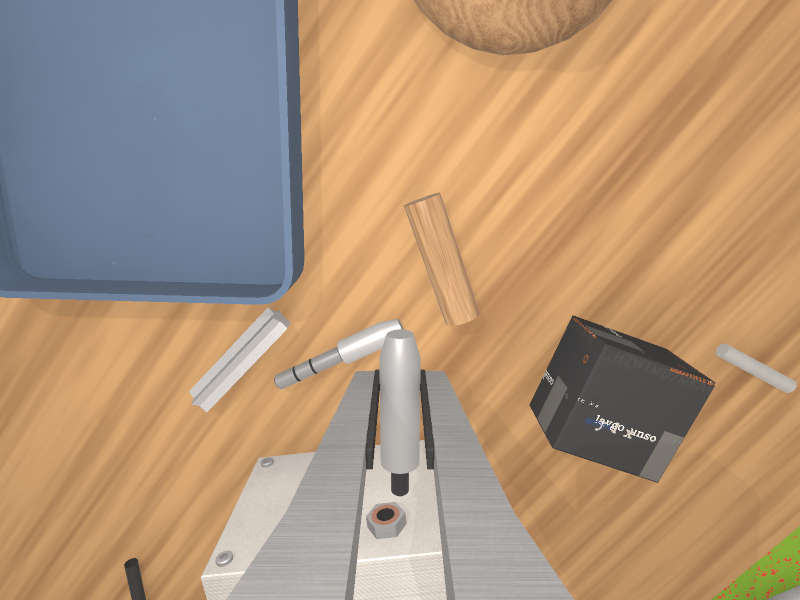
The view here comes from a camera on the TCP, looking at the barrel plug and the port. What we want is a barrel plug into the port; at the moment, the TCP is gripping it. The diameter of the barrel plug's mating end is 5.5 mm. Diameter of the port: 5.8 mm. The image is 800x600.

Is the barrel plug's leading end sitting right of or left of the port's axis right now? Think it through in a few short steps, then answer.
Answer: Tip at x=399, y=492, port at x=385, y=514
Gap along the axis ≈ 8.9 mm
Pushed straight in, it lands at x=403, y=516
Its miss has a component of 17.5 px right
Scale that way ≈ 3.15 px/mm
Offset = 17.5 / 3.15 = 5.6 mm
Answer: right
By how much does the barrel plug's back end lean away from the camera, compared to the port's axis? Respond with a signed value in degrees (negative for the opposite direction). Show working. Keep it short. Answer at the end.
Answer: If it were straight, the barrel plug would be seen about 53° from end-on
It's seen about 52° from end-on
Its back end leans 53 - 52 = 1° closer to the camera, so its tip points farther from the camera
Answer: -1
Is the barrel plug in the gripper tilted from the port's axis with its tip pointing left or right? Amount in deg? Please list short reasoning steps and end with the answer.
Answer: Tip at x=399, y=492
50 mm back along its center line: x=399, y=342
If it were straight, that would be at x=378, y=343
The difference has a component of 21.2 px right
At about 3.53 px/mm, that's 21.2 / 3.53 = 6.0 mm
Its back end leans asin(6.0 / 50) = 7° that way, so its tip points left
Answer: left, 7°
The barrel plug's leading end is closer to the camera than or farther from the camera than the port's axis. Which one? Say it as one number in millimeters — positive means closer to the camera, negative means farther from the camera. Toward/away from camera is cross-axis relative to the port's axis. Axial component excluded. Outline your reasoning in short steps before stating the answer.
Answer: Tip at x=399, y=492, port at x=385, y=514
Gap along the axis ≈ 8.9 mm
Pushed straight in, it lands at x=403, y=516
Its miss has a component of 4.8 px closer to the camera
Scale that way ≈ 2.17 px/mm
Offset = 4.8 / 2.17 = 2.2 mm
Answer: 2.2
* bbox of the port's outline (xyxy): [376, 508, 394, 521]
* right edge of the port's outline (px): x=394, y=512
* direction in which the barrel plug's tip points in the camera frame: [0.00, 0.96, 0.28]
